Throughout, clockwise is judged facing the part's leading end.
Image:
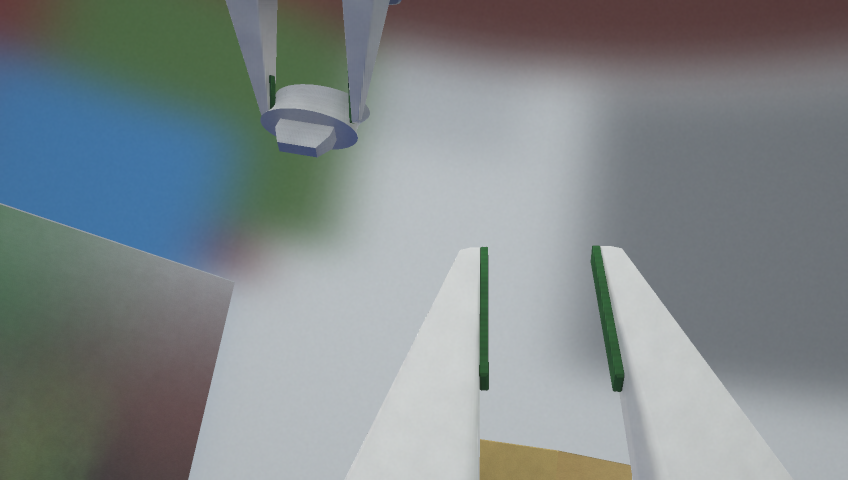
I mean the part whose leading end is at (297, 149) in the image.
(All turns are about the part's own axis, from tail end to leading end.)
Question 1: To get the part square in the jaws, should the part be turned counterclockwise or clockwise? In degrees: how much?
16° counterclockwise
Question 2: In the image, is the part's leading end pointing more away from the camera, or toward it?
Toward
